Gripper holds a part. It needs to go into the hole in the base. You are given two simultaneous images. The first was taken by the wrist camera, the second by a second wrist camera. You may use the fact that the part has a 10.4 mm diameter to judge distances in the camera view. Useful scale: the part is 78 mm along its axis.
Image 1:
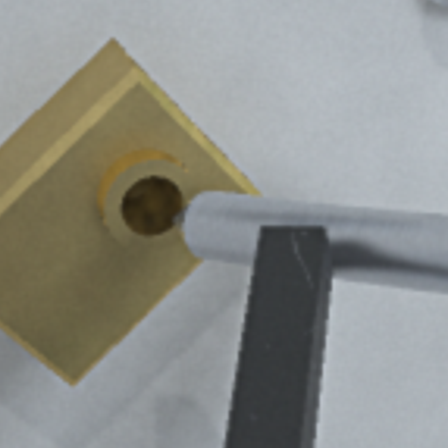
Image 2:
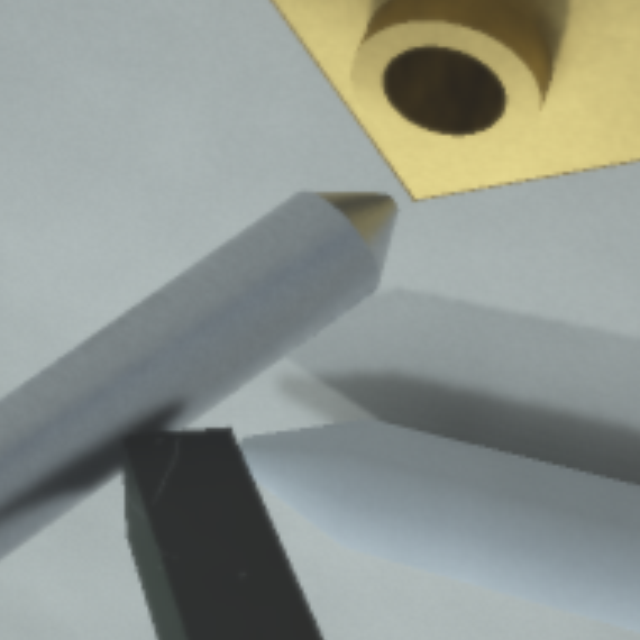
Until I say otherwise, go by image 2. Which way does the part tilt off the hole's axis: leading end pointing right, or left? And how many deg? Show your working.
Leading end at x=389, y=203
30 mm back along its center line: x=115, y=396
If it were straight, that would be at x=286, y=475
The difference has a component of 192.5 px left
At about 13.22 px/mm, that's 192.5 / 13.22 = 14.6 mm
Its tail end leans asin(14.6 / 30) = 29° that way, so its leading end points right
Answer: Right, 29°
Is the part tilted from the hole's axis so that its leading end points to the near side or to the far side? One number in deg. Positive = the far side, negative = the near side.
-13
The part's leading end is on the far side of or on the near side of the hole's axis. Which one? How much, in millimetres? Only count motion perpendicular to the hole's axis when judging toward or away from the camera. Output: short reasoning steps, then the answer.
Image 2: leading end at x=389, y=203, hole at x=443, y=91
Image 1: leading end at x=179, y=220, hole at x=152, y=206
Let g be the gap along the axis, d the offset away from image 2's camera, and s the offset to the right in image 2
s ≈ -0.9 mm
In image 2 it looks 10.6 mm out along the axis: 0.69 g + 0.72 d = 10.6
In image 1 it looks 4.1 mm out along the axis: 0.45 g - 0.76 d - 0.46 s = 4.1
Solving: g = 12.6 mm, d = 2.6 mm
Answer: Far side, 2.6 mm
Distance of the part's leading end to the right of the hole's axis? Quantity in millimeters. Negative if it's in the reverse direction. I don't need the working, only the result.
-0.9
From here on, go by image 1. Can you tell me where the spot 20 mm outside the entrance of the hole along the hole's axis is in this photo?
x=187, y=257
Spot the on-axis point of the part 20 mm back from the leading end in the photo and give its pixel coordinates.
x=278, y=234
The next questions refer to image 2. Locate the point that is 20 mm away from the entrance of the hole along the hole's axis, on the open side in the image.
x=384, y=249
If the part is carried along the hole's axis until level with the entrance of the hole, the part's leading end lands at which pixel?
x=425, y=107
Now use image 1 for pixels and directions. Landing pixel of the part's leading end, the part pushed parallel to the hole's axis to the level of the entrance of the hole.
x=157, y=190
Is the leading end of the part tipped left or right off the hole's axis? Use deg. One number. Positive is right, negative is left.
-30
